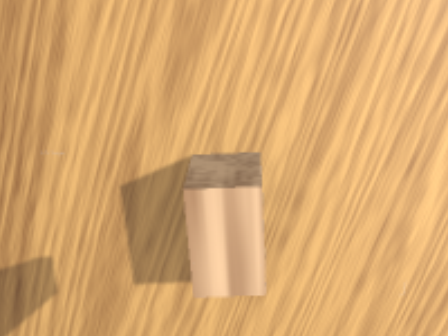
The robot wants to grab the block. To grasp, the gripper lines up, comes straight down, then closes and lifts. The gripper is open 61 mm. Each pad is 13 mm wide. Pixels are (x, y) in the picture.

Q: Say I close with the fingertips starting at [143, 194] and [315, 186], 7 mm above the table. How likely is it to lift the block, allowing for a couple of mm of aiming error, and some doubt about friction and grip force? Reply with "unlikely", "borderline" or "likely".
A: likely
